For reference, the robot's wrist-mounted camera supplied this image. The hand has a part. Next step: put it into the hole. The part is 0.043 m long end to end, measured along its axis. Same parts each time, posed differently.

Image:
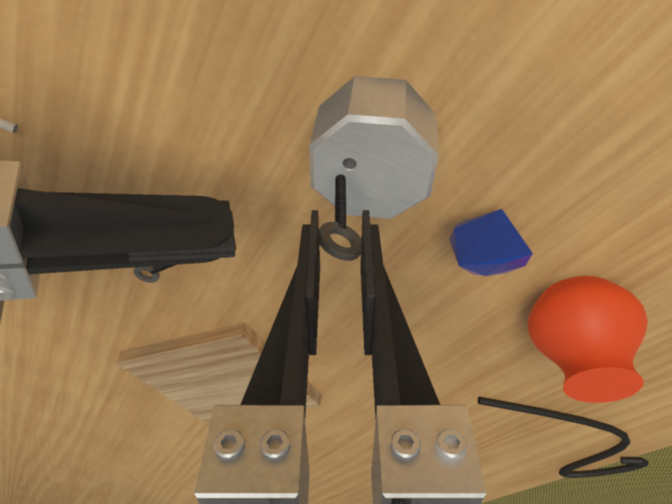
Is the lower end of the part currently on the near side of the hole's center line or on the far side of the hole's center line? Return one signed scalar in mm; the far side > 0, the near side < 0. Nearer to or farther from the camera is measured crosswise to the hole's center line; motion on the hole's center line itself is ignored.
-0.8
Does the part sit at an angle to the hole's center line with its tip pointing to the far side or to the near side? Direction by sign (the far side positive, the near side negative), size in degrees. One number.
7

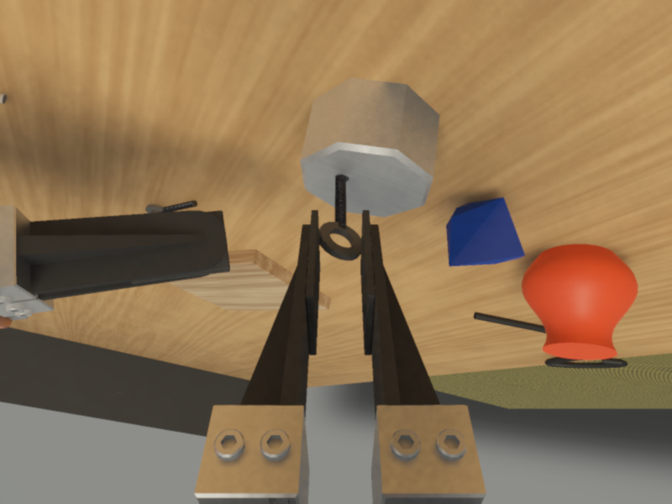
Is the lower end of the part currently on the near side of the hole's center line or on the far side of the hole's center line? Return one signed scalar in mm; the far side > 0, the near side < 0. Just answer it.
-2.4
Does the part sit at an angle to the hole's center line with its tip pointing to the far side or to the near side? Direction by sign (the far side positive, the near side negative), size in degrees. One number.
27

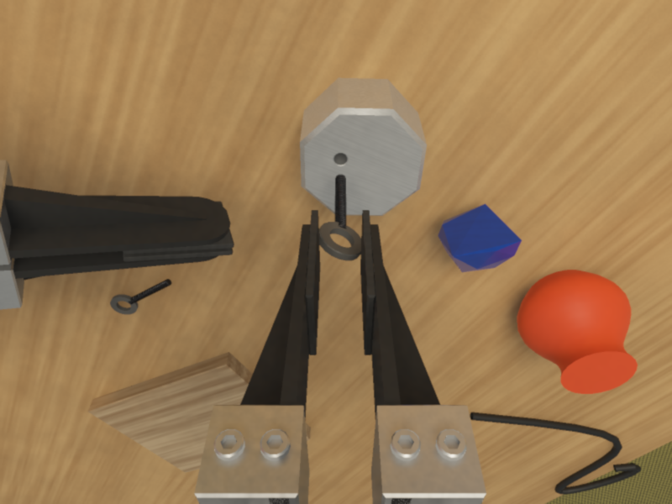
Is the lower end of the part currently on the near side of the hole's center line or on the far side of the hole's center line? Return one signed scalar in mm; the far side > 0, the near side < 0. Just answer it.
0.0
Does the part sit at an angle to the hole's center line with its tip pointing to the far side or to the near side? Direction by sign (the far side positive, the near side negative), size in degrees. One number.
0

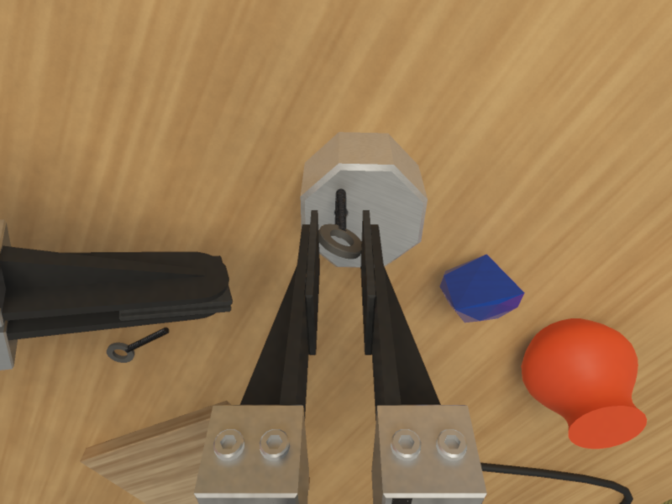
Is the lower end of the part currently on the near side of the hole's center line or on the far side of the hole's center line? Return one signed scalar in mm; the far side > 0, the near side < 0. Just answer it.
-9.1
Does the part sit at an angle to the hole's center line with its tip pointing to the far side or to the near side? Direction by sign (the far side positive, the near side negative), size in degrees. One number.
6

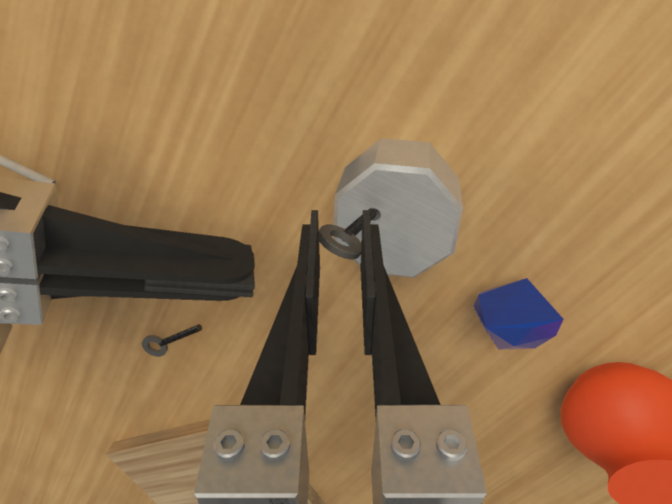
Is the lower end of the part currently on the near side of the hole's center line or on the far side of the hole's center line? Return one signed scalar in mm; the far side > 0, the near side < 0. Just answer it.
-2.4
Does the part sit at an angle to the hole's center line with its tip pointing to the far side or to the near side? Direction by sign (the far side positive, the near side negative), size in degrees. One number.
10

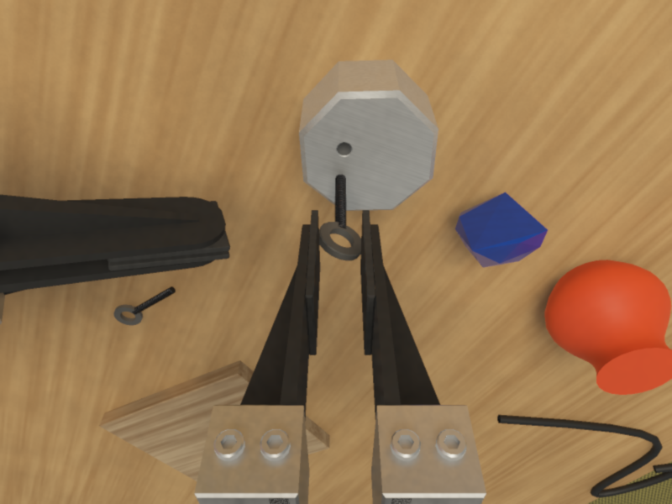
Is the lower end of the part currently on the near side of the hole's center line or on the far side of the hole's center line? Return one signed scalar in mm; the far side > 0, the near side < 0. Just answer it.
10.9
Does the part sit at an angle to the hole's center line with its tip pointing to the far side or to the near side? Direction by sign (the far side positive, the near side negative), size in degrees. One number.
0

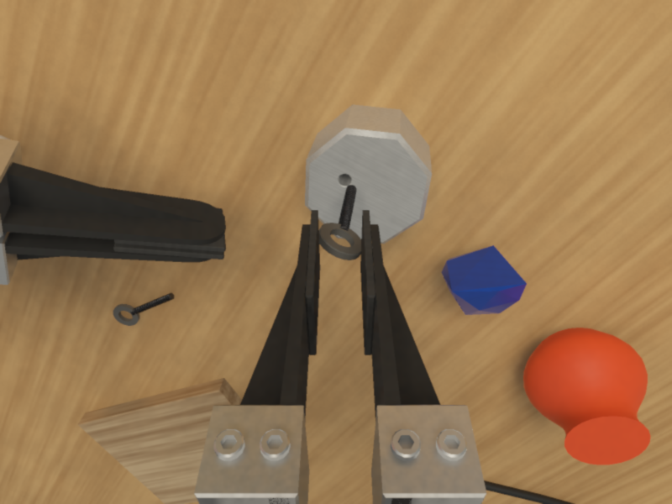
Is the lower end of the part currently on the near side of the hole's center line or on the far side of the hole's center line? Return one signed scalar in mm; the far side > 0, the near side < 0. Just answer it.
-1.6
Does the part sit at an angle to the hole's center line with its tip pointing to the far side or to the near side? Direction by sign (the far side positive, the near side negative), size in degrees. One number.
0
